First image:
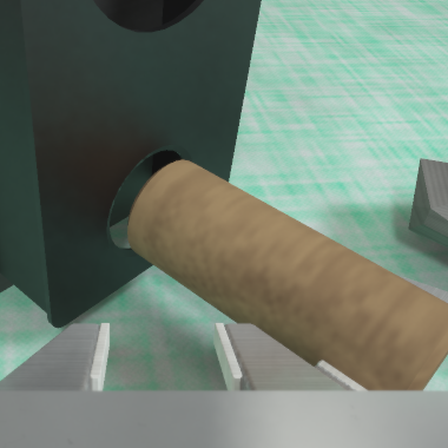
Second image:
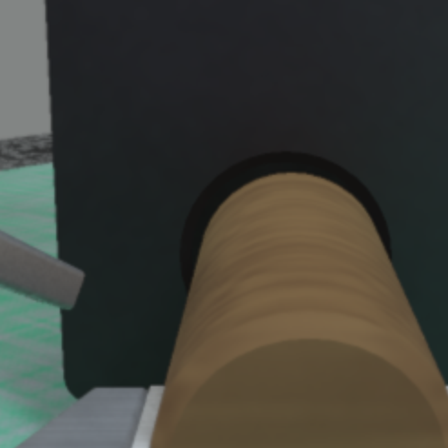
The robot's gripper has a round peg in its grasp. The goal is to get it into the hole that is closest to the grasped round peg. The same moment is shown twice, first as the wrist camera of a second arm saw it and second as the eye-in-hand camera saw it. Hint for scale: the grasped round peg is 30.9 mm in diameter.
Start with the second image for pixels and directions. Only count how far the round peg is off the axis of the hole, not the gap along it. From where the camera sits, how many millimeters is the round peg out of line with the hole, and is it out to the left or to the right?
0.9 mm, to the right
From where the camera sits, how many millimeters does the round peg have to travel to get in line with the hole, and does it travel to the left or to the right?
0.9 mm, to the left
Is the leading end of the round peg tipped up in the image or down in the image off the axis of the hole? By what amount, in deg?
0 deg
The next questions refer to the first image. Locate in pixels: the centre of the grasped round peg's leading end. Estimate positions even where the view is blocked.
[160, 205]
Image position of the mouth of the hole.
[152, 203]
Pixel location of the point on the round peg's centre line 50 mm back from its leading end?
[305, 295]
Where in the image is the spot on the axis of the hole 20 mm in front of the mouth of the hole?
[204, 235]
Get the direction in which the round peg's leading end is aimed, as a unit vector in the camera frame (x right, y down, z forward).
[-0.72, -0.50, 0.49]
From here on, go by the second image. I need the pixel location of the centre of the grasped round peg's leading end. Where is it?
[290, 260]
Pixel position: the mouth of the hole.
[285, 257]
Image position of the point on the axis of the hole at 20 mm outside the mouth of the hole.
[287, 288]
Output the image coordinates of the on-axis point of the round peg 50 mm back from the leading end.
[298, 357]
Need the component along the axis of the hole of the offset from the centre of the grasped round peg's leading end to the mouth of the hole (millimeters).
2.3 mm
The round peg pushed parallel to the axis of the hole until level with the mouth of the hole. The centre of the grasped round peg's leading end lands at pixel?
[290, 257]
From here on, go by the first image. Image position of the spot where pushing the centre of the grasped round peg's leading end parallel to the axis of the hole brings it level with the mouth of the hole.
[154, 202]
